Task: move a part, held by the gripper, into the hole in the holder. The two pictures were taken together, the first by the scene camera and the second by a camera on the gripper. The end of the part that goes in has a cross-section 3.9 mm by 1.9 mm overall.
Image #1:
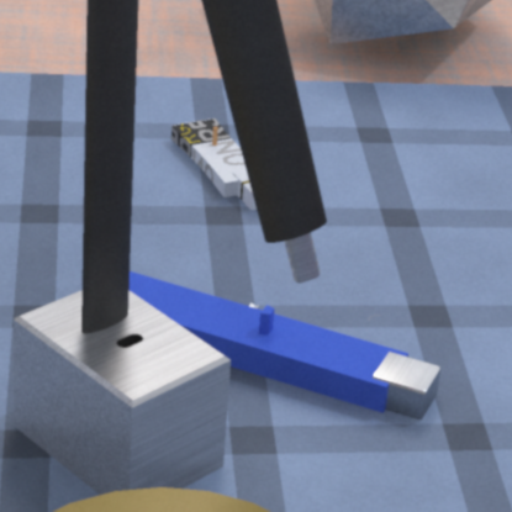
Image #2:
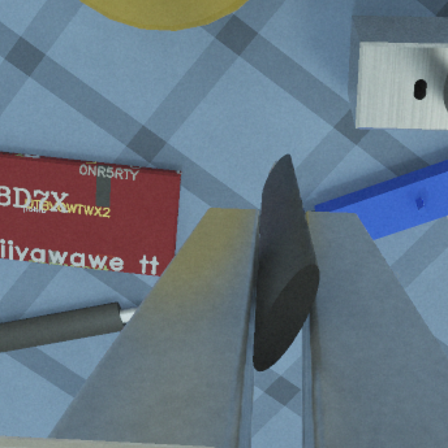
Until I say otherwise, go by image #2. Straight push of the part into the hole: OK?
No. Tilt the part's back end 5° to the left and 18° further from the camera, pivoting on its leading end. Roll it 28° anticlockwise, as seen from its back end. Move the part 29.8 mm to the right. Then slide it straight in.

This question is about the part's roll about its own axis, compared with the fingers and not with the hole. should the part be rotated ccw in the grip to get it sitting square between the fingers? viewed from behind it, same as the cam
yes

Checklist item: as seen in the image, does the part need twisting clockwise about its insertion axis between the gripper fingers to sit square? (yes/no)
No
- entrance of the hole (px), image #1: [129, 340]
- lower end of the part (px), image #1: [307, 276]
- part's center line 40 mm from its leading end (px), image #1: [251, 50]
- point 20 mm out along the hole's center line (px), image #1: [133, 228]
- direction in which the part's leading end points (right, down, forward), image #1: [0.13, 0.74, 0.67]
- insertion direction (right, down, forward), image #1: [-0.11, 0.87, 0.48]
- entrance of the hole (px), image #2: [420, 89]
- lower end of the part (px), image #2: [276, 170]
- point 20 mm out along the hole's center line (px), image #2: [439, 129]
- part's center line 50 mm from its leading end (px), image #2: [280, 231]
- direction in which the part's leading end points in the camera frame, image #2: [0.03, 0.03, 1.00]
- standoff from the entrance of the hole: 23.7 mm
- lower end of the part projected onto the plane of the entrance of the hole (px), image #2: [277, 118]
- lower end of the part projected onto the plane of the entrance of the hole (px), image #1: [294, 412]
